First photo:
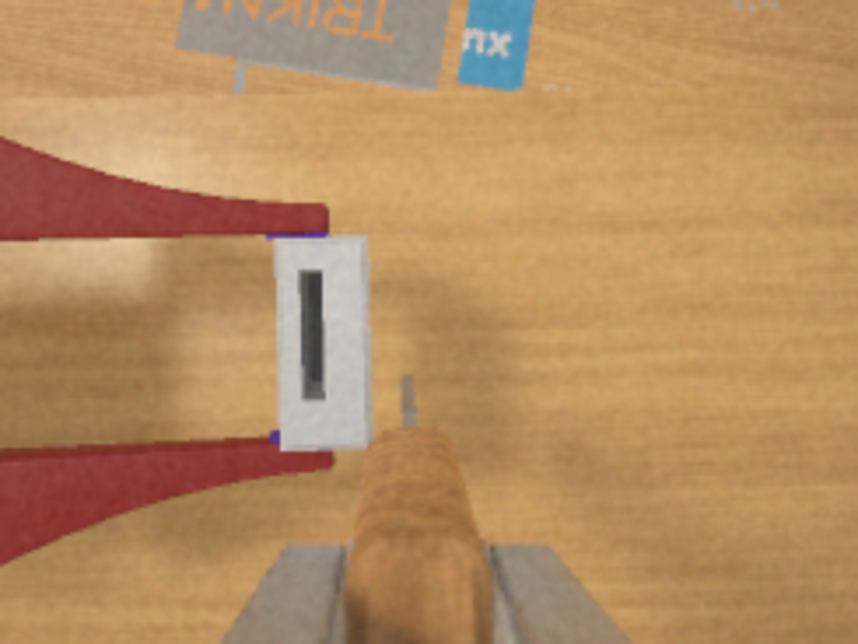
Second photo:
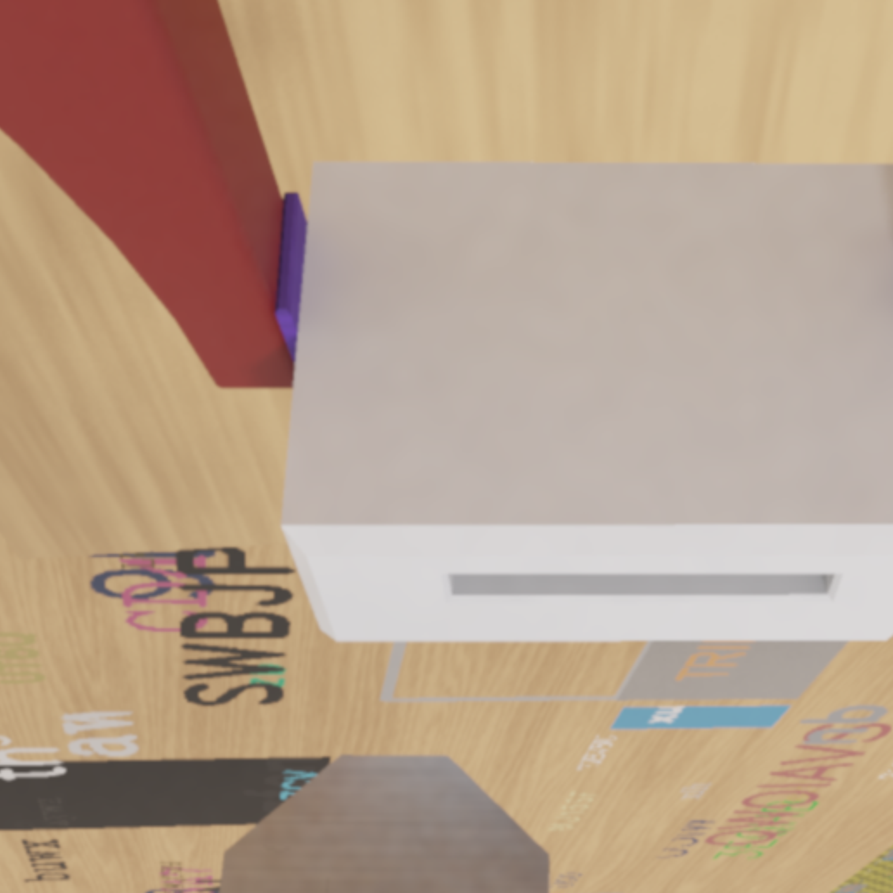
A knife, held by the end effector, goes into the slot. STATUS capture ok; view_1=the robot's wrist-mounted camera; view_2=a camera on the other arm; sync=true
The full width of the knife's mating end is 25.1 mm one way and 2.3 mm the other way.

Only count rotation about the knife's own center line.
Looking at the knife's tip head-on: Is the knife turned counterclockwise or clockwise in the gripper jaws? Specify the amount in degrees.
2° clockwise
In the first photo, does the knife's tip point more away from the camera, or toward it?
away
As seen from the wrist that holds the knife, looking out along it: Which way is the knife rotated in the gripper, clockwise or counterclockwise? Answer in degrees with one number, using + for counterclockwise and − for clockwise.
2
